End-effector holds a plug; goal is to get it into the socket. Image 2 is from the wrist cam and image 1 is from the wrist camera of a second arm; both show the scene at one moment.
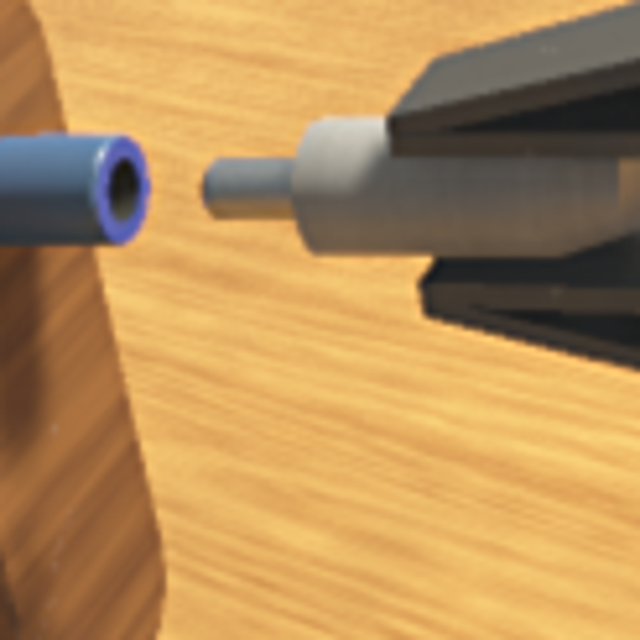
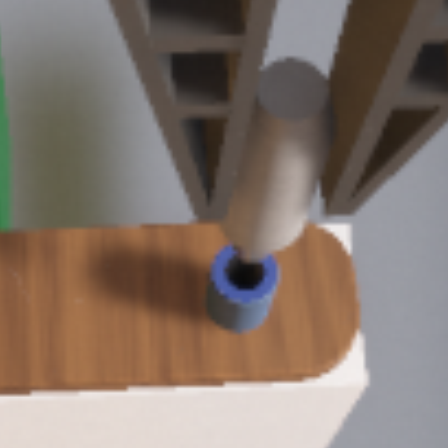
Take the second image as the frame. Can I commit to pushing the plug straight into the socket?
Yes. It's lined up and straight, so slide it straight in.
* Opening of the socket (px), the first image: x=123, y=190
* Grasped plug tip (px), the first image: x=210, y=189
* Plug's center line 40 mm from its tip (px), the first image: x=631, y=185
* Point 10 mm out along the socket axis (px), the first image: x=221, y=189
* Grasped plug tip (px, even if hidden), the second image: x=251, y=246
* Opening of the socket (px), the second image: x=244, y=271
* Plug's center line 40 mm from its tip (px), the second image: x=292, y=89
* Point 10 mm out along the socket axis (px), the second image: x=252, y=242
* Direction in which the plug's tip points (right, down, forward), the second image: [0.01, 0.31, 0.95]
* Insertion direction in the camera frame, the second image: [0.01, 0.31, 0.95]
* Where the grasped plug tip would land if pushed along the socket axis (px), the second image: x=244, y=271
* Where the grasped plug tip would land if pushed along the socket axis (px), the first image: x=123, y=190
